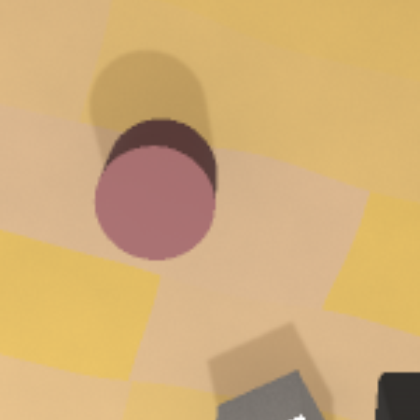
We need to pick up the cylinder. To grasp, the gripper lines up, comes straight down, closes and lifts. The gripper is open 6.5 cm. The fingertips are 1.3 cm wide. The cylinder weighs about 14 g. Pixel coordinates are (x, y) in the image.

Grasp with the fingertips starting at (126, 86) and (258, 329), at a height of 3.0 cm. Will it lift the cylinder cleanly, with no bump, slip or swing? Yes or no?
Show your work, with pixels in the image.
Way in: clear.
Between the pads: nothing. They close 0.6 cm short of it.
Answer: No
